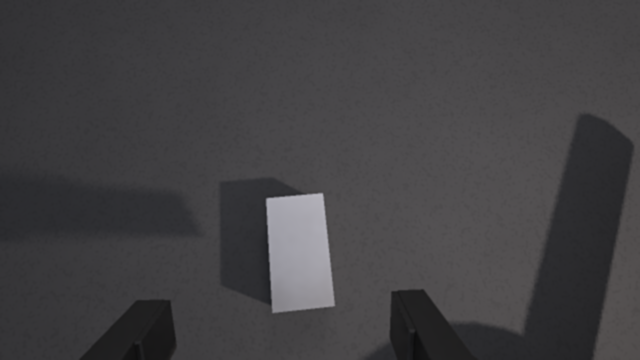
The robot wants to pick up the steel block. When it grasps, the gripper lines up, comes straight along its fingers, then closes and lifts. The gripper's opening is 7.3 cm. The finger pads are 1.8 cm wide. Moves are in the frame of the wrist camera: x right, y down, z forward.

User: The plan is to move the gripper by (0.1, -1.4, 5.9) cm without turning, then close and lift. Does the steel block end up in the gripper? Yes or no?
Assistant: Yes
